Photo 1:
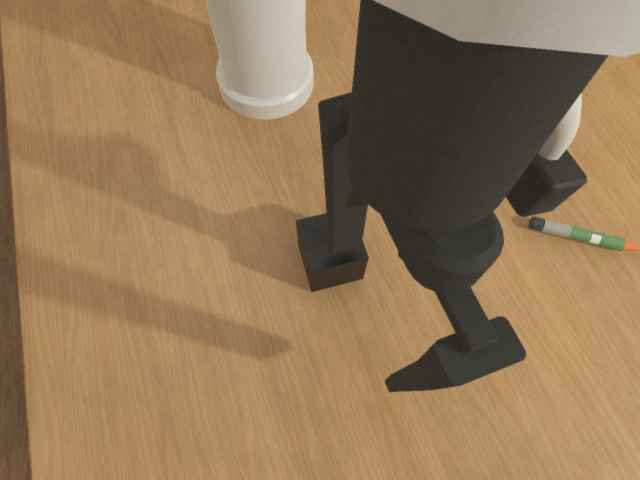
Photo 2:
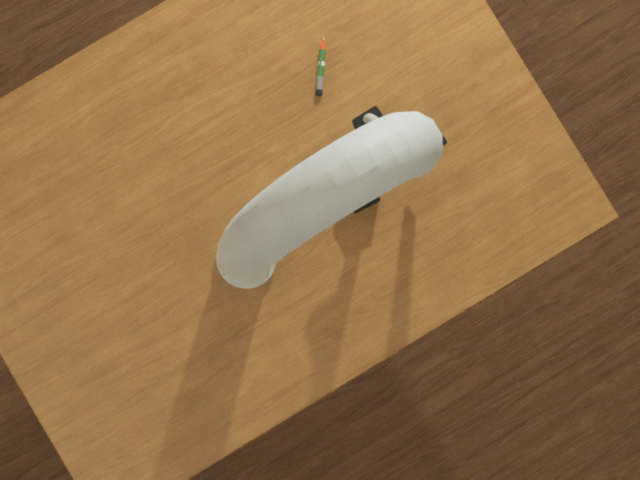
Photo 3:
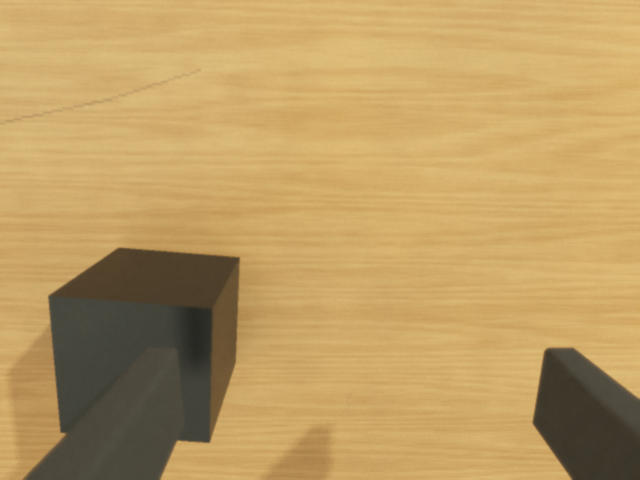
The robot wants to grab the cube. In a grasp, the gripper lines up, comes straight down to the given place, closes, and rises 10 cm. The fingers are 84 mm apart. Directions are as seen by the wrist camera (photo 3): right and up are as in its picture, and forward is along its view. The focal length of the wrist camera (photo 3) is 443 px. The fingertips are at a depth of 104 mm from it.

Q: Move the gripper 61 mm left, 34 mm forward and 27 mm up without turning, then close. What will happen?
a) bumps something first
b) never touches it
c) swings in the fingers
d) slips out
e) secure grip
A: e

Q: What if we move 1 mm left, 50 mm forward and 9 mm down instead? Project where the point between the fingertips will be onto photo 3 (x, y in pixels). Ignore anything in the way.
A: (343, 367)

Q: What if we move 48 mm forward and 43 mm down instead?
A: (347, 465)

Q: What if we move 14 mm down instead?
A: (360, 447)
